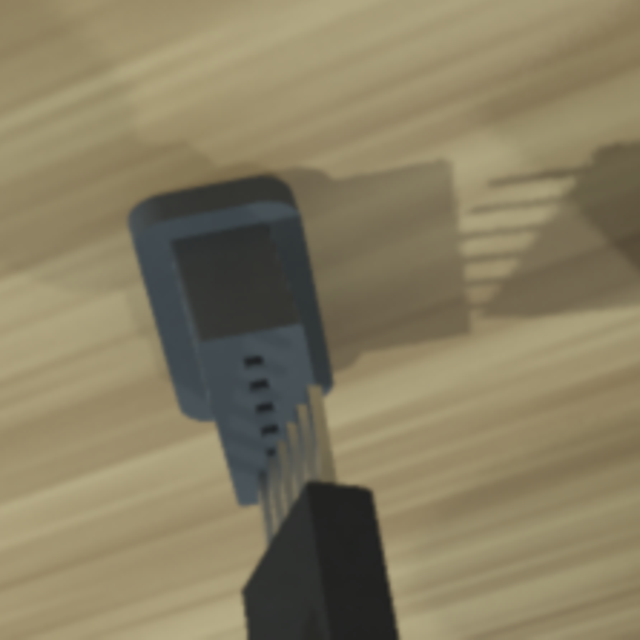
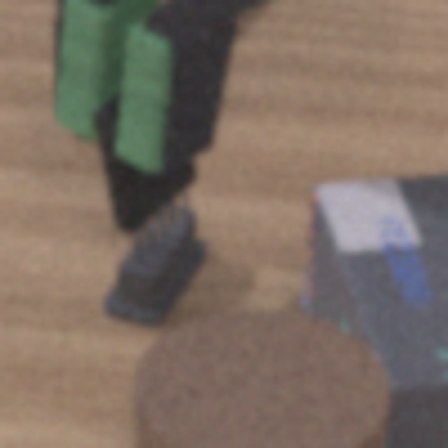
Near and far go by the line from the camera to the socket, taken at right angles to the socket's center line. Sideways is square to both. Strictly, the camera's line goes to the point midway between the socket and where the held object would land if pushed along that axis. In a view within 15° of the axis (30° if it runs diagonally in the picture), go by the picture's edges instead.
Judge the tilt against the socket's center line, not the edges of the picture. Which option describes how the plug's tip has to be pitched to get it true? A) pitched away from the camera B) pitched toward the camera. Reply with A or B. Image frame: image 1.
A
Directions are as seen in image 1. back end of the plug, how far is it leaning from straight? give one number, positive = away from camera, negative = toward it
+5.1°
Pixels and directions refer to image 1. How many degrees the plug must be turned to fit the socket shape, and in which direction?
18.2° counterclockwise
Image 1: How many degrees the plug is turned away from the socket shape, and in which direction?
18.2° clockwise
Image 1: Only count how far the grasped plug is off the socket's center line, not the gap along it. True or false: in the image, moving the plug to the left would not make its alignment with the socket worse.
True
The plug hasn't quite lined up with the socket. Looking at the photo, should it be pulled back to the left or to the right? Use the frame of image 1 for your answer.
It should be pulled back to the left.
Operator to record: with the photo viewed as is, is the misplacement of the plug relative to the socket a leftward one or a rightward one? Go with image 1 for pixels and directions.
Rightward
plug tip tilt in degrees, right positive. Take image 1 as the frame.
8.9
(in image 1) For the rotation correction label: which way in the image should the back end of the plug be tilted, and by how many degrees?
Right, 8.9°
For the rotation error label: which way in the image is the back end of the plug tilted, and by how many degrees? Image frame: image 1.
Left, 8.9°
